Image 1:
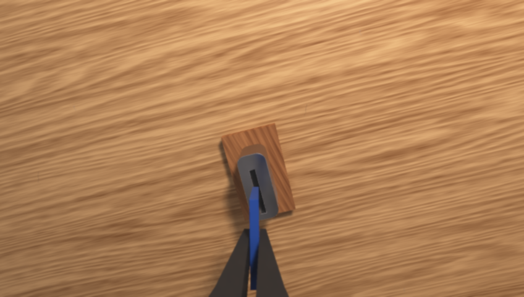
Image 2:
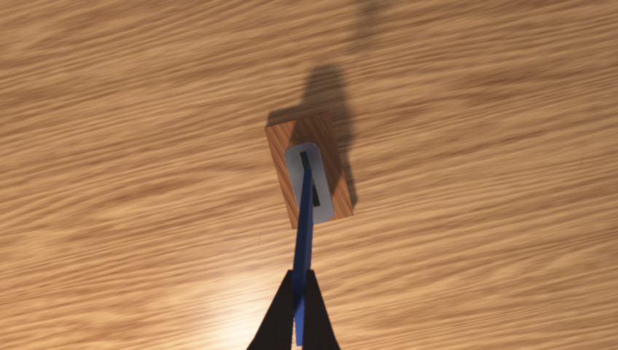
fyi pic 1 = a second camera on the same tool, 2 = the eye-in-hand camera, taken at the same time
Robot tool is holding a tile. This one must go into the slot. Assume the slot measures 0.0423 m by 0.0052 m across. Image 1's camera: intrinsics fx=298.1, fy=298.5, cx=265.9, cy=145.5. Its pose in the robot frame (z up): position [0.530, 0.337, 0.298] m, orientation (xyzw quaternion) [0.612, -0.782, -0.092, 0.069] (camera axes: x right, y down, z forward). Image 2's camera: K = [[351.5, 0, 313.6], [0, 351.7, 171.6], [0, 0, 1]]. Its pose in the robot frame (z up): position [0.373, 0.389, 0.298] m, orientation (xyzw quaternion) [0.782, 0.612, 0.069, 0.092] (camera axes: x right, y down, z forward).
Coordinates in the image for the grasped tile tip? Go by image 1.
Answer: (255, 214)
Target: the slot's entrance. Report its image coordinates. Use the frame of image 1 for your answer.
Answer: (257, 192)
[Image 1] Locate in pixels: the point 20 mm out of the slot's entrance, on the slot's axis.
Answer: (257, 201)
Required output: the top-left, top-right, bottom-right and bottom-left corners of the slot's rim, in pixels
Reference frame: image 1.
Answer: (249, 170), (254, 169), (266, 212), (260, 214)
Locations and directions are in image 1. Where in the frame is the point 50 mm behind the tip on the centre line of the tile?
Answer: (255, 229)
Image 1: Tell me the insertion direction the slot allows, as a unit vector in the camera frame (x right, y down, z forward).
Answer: [0.00, -0.23, 0.97]
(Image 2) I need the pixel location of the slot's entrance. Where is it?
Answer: (309, 179)
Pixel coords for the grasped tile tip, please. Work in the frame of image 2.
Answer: (309, 198)
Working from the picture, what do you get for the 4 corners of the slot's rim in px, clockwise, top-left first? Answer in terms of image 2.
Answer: (299, 152), (306, 151), (320, 205), (313, 207)
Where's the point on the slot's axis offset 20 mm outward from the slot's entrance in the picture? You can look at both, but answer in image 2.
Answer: (309, 186)
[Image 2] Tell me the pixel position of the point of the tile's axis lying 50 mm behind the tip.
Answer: (304, 257)
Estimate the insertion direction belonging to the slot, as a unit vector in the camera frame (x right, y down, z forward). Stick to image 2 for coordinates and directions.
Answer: [0.00, -0.23, 0.97]
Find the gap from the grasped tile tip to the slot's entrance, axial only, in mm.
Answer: 45 mm
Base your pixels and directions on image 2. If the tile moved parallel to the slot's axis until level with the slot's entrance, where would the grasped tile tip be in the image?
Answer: (310, 179)
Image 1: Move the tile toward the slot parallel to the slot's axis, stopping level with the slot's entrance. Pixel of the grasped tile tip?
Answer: (257, 191)
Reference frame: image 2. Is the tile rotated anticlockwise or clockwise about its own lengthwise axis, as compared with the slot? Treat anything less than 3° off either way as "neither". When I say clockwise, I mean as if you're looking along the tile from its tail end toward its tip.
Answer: Clockwise
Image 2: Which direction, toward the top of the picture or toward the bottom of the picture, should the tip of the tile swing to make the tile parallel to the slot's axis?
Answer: Down
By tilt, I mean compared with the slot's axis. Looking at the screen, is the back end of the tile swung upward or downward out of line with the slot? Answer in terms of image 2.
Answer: downward
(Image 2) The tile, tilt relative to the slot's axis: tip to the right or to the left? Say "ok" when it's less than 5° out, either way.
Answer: ok
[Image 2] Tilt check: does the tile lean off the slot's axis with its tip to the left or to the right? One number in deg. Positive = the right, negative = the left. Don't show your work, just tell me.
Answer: +1.7
